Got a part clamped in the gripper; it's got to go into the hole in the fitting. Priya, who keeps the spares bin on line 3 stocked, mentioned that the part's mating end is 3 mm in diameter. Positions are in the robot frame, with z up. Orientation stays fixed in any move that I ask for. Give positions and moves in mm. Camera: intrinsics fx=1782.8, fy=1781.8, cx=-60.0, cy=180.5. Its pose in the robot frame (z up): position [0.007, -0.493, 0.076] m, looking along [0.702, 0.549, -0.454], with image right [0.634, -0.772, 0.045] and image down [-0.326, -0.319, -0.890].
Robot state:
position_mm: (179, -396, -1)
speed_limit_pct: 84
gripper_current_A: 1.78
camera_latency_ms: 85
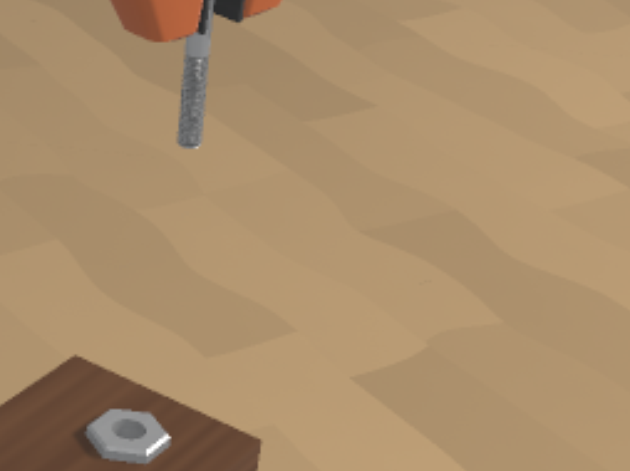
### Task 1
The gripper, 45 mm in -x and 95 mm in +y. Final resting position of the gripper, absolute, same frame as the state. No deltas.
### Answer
(134, -301, -1)

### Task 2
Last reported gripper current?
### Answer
1.78 A

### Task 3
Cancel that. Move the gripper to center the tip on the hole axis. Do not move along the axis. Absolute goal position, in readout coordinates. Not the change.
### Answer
(171, -397, -1)
